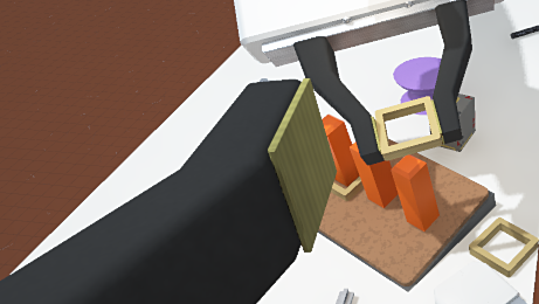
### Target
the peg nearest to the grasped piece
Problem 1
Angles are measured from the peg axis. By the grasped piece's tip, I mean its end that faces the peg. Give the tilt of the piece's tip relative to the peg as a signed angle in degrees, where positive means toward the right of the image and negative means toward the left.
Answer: +3°

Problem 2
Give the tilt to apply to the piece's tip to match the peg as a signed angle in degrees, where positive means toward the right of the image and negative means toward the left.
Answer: -3°

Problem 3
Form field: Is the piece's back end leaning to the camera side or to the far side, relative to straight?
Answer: The back end leans 6° to the camera side.

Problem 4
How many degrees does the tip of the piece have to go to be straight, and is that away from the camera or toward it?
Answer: 6°, toward the camera

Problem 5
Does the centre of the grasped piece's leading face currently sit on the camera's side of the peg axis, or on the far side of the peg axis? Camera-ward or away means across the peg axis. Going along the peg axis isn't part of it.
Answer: Camera's side

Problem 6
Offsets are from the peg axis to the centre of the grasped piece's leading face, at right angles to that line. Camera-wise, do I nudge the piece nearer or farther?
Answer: farther
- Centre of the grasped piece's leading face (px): (409, 131)
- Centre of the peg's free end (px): (407, 163)
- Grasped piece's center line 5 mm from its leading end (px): (407, 125)
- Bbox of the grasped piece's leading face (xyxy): [377, 103, 443, 161]
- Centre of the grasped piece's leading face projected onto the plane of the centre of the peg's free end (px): (417, 164)
